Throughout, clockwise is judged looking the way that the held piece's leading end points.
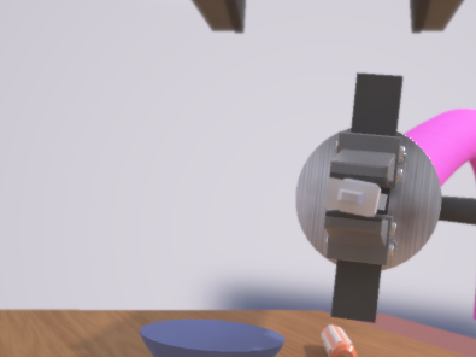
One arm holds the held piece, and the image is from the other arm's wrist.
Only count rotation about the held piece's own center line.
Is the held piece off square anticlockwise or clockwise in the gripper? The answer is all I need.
anticlockwise
